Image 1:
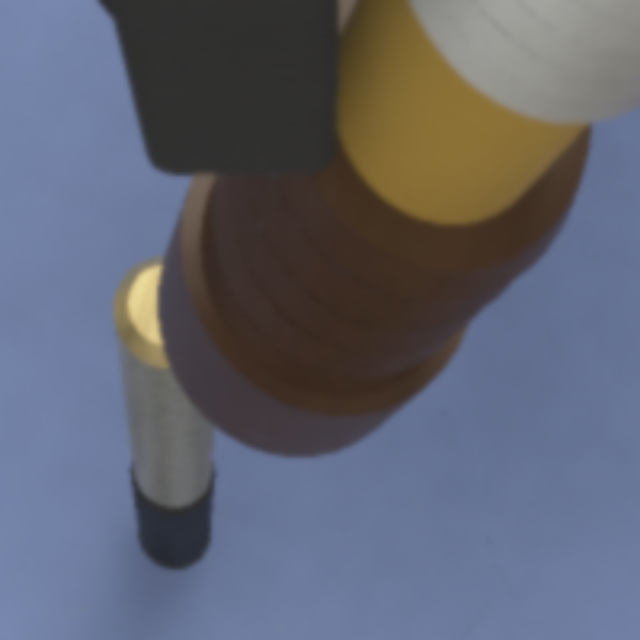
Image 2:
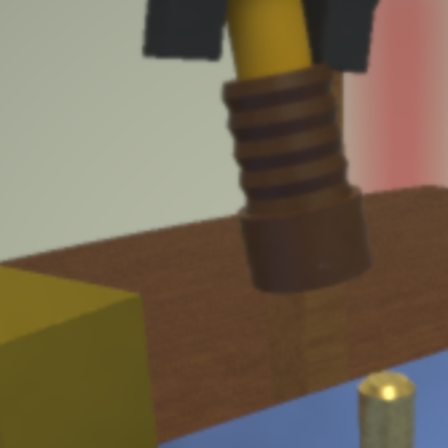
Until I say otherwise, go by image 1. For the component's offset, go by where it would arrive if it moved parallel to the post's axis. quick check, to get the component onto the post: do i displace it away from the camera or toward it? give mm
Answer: away from the camera, 8 mm
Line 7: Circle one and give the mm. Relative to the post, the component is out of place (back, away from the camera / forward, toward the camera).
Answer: Forward, toward the camera, 8 mm
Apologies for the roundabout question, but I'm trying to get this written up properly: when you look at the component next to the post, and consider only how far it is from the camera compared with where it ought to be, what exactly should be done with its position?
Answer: Move it farther from the camera
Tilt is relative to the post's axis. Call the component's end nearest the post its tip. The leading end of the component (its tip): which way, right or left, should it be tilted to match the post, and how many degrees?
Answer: Right, 9°
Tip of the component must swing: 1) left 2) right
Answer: 2
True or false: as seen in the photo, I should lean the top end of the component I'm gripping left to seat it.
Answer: True
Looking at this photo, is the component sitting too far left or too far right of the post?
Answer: It's sitting too far right.
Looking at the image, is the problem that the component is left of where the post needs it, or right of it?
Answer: It's right of it.
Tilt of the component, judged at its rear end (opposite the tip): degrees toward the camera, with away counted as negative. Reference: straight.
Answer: 3°
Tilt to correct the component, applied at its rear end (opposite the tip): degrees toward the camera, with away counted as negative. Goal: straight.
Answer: -3°
